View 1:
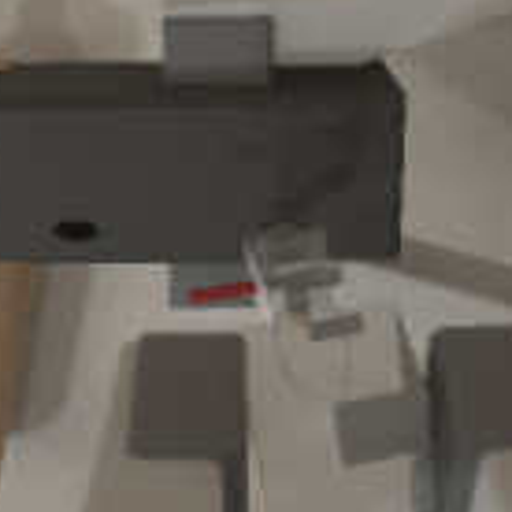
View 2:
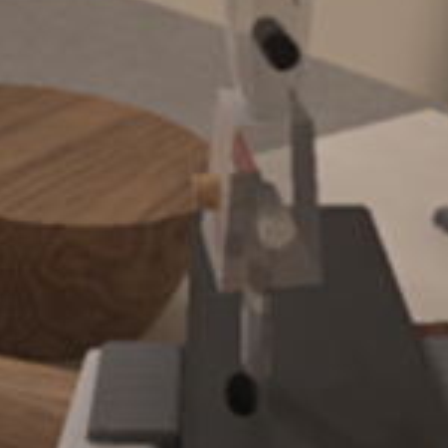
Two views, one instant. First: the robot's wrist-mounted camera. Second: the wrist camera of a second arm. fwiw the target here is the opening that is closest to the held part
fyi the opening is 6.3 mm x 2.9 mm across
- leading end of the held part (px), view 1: [279, 230]
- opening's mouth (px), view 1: [283, 230]
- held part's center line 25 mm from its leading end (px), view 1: [303, 312]
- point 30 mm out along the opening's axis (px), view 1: [298, 330]
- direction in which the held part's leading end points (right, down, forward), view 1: [-0.04, -0.24, 0.97]
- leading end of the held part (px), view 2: [254, 362]
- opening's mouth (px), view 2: [242, 393]
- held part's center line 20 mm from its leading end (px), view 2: [262, 155]
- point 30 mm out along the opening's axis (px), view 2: [249, 63]
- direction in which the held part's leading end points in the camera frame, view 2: [0.00, 0.91, 0.42]
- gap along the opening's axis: 2.9 mm
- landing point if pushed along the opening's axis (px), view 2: [253, 388]
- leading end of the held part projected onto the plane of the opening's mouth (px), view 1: [278, 223]
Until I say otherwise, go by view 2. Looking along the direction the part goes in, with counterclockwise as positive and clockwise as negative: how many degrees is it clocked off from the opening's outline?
9°
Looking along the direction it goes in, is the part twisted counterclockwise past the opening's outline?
Yes.
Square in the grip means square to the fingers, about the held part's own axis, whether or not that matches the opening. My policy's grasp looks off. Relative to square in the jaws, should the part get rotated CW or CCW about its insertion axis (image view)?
CW
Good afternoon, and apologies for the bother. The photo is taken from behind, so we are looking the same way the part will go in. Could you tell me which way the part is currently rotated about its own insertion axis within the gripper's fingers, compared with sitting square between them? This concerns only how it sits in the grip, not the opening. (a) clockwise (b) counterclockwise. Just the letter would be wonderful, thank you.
b
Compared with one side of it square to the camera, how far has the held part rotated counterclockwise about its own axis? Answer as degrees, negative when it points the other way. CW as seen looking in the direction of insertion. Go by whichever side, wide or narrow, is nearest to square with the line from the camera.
+13
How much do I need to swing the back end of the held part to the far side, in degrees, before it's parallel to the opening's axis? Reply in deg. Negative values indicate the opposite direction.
+3
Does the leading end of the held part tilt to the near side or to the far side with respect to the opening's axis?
far side
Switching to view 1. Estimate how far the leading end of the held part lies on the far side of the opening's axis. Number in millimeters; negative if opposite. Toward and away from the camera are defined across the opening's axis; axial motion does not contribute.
-1.2
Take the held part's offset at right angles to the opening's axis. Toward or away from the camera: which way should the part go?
Away from the camera
